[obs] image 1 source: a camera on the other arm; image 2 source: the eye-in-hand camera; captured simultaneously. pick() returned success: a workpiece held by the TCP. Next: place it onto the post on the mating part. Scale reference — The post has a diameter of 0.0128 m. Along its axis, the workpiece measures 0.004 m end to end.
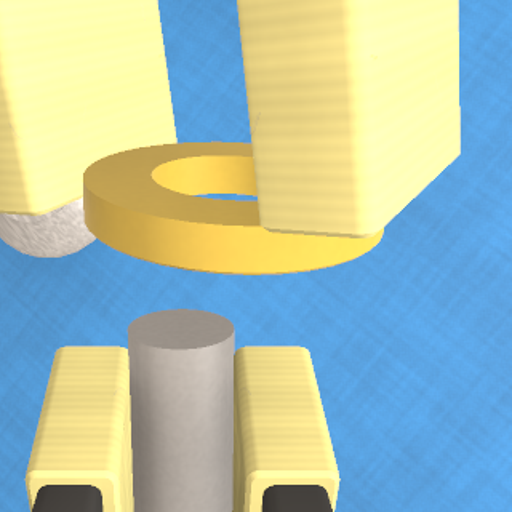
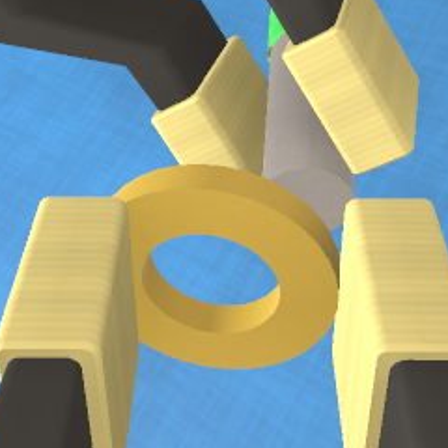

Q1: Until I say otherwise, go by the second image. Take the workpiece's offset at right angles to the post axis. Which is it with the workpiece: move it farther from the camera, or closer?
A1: Move it farther from the camera, 6.6 mm.
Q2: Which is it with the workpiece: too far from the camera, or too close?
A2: Too close to the camera, 6.6 mm.
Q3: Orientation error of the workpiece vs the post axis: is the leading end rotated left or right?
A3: Right
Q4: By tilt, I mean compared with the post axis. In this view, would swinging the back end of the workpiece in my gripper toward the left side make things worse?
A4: Yes
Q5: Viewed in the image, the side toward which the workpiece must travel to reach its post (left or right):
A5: Right
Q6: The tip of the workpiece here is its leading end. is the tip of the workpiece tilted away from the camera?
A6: yes
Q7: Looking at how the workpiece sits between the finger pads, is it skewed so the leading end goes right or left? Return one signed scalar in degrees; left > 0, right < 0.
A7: -9
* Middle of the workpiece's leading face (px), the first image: [231, 217]
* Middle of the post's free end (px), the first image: [180, 327]
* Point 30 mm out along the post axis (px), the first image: [177, 70]
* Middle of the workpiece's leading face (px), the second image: [216, 258]
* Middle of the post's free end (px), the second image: [307, 202]
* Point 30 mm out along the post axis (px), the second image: [307, 406]
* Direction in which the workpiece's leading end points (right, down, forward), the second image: [0.16, -0.54, 0.82]
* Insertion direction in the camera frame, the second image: [0.08, -0.60, 0.79]
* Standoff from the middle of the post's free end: 16.3 mm
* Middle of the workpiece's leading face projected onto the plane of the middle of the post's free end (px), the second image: [227, 162]
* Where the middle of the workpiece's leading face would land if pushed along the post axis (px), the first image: [230, 369]
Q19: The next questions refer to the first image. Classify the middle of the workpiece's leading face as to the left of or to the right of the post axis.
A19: Right
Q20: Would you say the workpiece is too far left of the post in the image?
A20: No
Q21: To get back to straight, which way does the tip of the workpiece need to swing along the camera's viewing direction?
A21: Toward the camera
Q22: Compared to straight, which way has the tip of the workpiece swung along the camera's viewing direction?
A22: Away from the camera
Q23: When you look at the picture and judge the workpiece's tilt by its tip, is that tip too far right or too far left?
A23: The tip is too far left.
